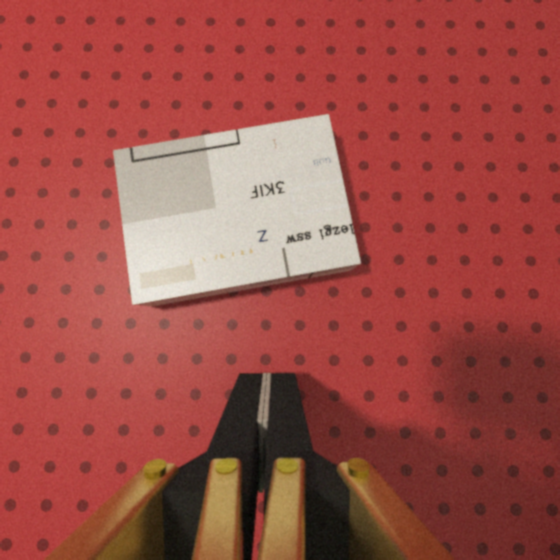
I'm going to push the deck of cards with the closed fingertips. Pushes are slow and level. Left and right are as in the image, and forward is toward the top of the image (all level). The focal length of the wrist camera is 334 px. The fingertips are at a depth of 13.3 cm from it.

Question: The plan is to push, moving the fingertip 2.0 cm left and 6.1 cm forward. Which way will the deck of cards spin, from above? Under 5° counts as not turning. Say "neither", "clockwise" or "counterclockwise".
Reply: clockwise
